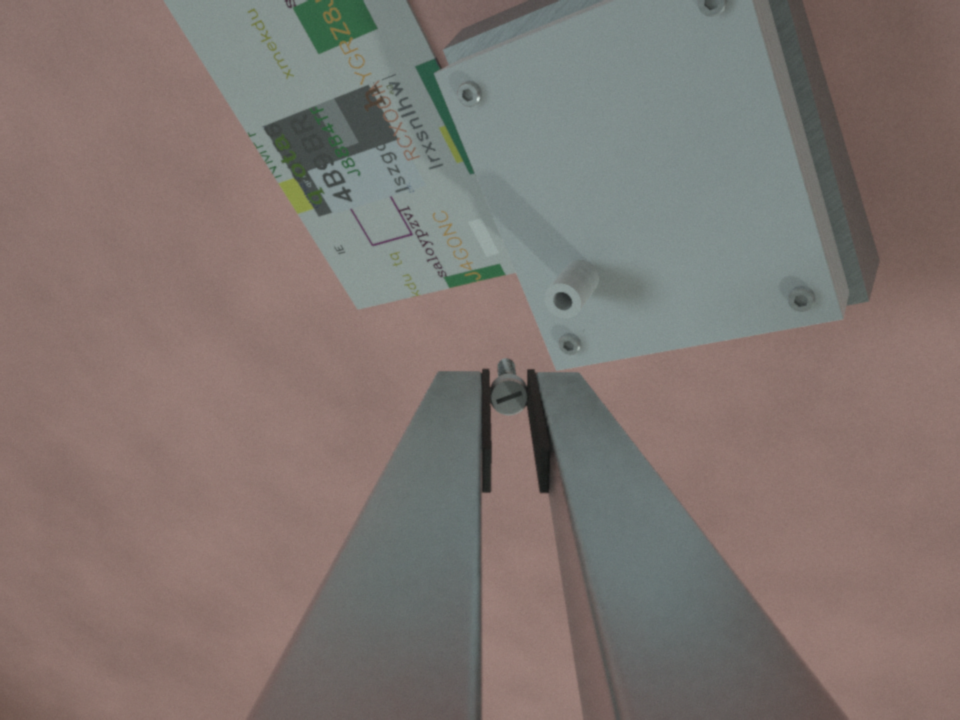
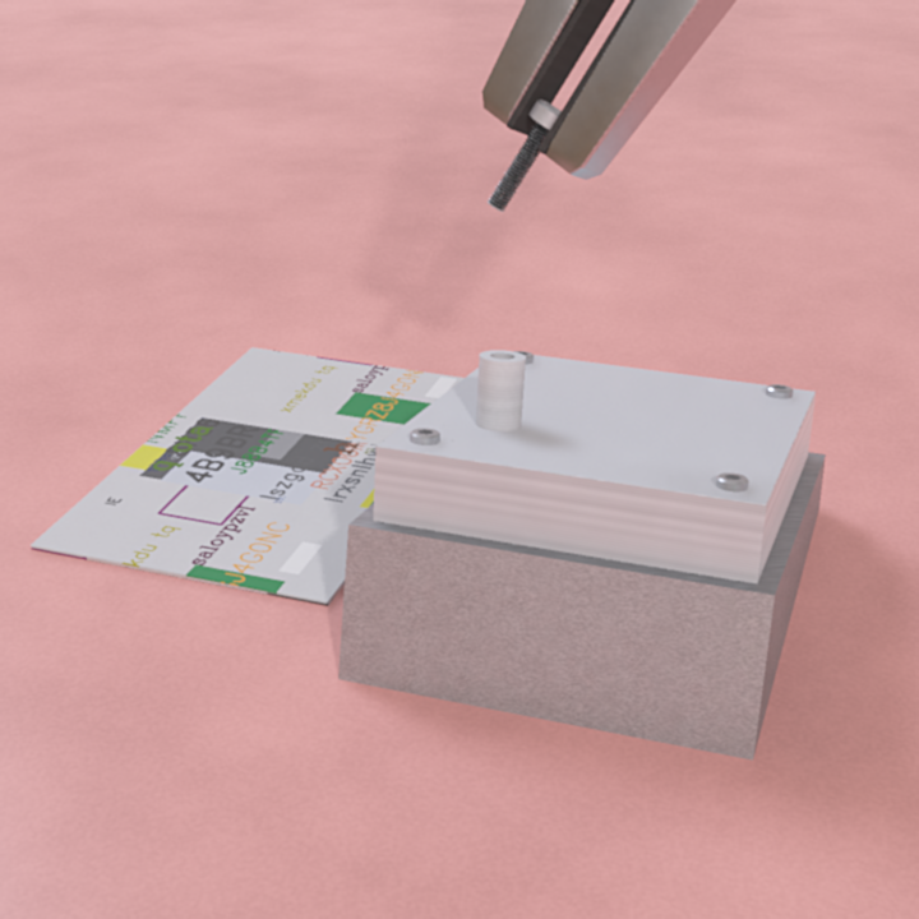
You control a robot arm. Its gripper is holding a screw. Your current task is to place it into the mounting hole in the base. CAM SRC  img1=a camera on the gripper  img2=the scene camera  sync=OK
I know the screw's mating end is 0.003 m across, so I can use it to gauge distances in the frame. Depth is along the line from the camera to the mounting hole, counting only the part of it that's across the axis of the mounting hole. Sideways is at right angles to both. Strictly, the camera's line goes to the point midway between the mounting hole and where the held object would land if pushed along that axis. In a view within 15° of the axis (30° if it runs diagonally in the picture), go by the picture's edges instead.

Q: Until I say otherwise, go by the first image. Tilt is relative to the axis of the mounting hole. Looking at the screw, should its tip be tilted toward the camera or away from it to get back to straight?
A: toward

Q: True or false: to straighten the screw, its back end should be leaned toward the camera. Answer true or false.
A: false

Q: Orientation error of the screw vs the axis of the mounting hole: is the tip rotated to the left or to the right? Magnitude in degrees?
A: 11 degrees left
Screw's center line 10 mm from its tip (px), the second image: (531, 147)

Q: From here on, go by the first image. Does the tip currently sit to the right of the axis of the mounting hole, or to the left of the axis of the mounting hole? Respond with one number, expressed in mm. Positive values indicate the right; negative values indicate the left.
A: -0.8

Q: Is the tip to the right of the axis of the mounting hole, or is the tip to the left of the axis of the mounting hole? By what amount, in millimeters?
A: 0.8 mm left
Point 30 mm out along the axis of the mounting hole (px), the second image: (515, 153)
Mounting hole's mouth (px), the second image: (502, 356)
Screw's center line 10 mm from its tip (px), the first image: (507, 384)
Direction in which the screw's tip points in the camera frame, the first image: [0.00, -0.27, 0.96]
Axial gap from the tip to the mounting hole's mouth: 22.1 mm
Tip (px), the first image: (506, 366)
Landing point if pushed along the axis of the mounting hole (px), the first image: (552, 307)
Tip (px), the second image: (495, 207)
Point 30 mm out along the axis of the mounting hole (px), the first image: (498, 385)
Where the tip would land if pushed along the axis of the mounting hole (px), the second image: (486, 355)
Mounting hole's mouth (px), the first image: (562, 301)

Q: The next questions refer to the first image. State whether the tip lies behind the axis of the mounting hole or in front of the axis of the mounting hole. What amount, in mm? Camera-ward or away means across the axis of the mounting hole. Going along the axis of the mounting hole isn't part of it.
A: 2.3 mm behind

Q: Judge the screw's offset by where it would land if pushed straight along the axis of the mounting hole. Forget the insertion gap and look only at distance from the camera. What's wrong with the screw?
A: Too far from the camera.

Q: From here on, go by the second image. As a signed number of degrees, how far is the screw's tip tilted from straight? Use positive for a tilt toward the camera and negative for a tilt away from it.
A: -2°
